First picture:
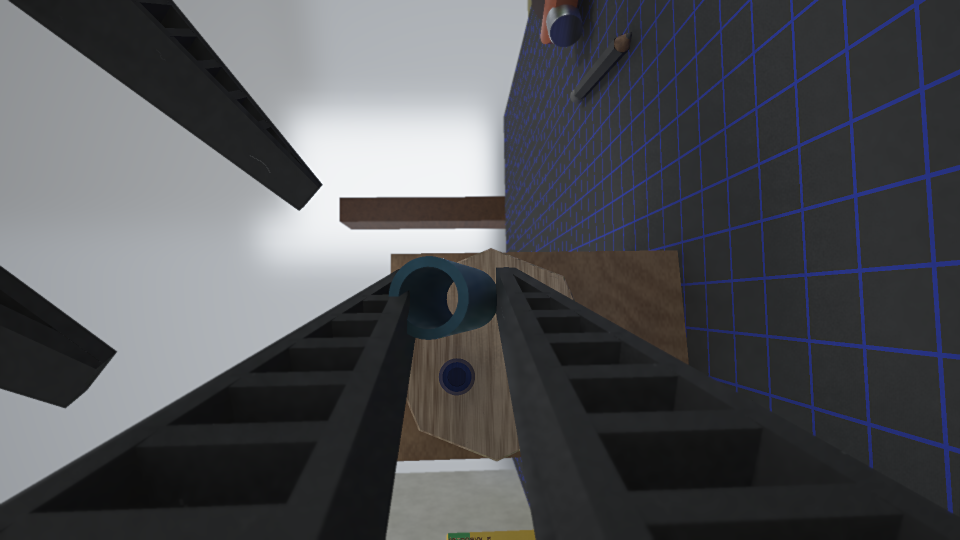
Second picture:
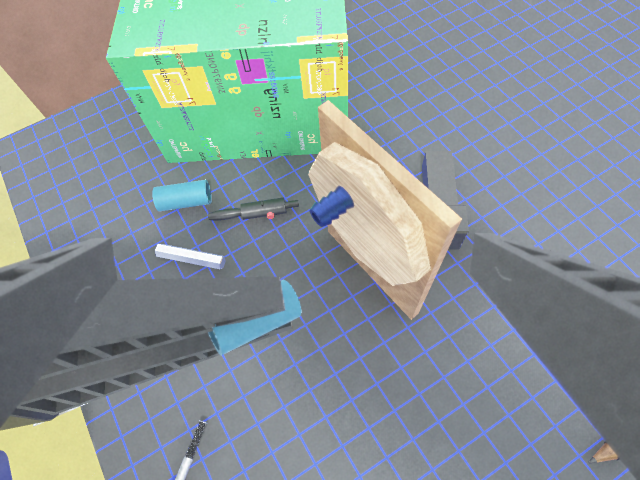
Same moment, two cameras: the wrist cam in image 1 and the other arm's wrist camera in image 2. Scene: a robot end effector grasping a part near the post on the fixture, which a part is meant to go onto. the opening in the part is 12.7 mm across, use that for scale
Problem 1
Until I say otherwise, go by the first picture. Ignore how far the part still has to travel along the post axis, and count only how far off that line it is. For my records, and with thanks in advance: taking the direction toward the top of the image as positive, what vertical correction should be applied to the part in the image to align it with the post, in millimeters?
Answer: -21.5 mm
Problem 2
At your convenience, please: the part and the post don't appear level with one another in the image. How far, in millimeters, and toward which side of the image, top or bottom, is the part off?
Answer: Toward the top, 21.5 mm
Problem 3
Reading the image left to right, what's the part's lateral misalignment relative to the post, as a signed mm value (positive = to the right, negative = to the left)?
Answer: +3.2 mm
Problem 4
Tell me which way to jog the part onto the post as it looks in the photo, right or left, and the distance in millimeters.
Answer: Left, 3.2 millimeters
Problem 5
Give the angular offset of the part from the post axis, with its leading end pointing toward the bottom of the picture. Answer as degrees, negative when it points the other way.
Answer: -8
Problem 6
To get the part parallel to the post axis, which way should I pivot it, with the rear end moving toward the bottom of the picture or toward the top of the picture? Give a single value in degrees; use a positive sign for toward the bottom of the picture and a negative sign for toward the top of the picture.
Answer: -8
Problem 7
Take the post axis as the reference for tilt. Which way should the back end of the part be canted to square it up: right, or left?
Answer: It should be canted right.
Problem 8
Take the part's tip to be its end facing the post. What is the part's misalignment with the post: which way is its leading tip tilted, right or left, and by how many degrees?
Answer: Right, 15 degrees
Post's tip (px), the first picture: (456, 376)
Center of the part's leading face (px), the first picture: (468, 298)
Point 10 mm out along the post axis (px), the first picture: (456, 377)
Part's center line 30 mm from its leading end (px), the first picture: (436, 297)
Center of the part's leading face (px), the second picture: (291, 298)
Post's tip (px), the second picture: (316, 218)
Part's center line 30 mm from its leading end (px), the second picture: (225, 329)
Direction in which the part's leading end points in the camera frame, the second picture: [0.84, -0.36, 0.41]
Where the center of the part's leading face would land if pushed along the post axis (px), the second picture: (347, 254)
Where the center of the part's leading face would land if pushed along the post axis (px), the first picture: (467, 311)
